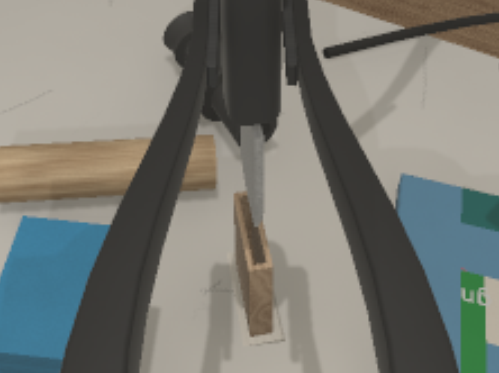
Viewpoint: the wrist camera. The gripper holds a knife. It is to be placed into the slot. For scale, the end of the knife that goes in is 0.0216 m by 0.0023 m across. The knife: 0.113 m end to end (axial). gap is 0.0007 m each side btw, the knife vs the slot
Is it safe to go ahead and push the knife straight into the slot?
Yes. It's lined up and straight, so push it straight in.
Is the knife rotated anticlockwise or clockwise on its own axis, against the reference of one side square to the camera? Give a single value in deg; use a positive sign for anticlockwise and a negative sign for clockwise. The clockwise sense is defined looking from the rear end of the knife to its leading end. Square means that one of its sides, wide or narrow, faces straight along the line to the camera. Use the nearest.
+10
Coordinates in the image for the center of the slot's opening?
(252, 228)
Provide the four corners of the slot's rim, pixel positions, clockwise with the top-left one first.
(239, 196), (251, 194), (266, 262), (253, 265)
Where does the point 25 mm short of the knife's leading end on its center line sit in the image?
(251, 141)
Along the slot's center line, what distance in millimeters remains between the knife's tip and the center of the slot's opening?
10.0 mm
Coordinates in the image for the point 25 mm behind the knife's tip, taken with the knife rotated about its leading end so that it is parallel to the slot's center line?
(250, 141)
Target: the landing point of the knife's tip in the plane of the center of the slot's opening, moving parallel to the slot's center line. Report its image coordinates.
(252, 229)
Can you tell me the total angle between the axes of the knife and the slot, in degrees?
0
